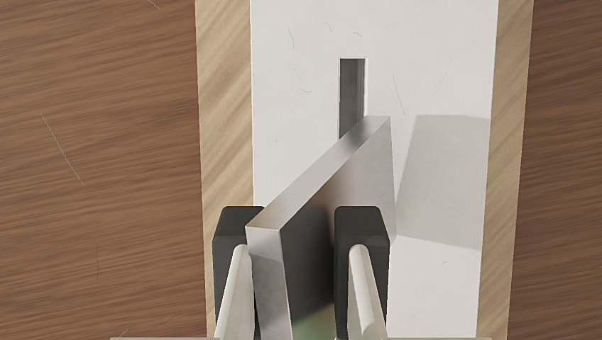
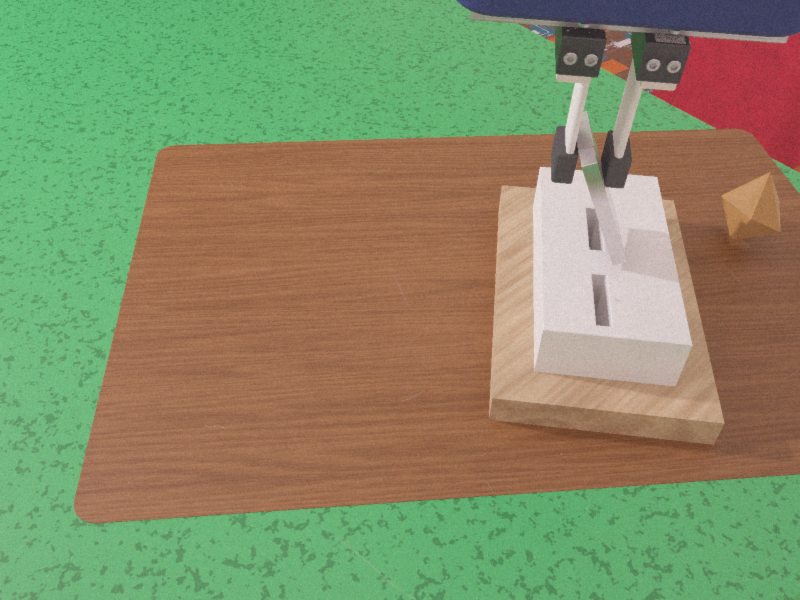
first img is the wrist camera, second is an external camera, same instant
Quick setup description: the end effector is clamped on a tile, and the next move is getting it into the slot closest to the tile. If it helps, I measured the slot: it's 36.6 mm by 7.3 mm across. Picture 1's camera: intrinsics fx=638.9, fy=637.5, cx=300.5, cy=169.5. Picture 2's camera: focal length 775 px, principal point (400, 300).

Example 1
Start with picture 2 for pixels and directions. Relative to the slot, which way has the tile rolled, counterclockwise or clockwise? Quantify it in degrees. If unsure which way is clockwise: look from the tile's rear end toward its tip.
Counterclockwise, 4°
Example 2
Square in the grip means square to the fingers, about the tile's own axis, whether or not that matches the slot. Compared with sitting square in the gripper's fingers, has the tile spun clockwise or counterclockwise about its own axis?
Counterclockwise
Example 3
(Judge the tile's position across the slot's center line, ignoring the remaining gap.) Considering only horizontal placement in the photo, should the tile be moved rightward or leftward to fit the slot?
It should be moved leftward.
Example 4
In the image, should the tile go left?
Yes
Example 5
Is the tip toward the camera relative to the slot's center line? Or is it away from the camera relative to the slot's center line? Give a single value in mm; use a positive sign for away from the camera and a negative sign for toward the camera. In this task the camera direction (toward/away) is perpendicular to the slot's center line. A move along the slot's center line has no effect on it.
-12.3
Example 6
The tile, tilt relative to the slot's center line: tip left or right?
Right
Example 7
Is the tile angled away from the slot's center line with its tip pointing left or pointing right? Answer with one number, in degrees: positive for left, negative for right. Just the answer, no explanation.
-21
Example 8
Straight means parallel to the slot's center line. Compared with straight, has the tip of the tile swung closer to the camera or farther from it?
farther
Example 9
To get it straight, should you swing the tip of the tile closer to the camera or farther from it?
closer
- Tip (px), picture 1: (381, 177)
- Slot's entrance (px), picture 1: (352, 123)
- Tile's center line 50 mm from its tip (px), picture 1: (313, 263)
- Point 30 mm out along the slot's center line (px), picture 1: (361, 143)
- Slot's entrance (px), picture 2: (594, 227)
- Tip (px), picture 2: (614, 237)
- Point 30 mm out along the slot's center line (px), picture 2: (606, 181)
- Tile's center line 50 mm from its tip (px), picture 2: (593, 169)
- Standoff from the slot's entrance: 5.7 mm
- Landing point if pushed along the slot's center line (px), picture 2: (612, 246)
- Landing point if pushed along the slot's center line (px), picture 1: (379, 172)
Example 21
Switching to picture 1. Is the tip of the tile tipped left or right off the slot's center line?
Right
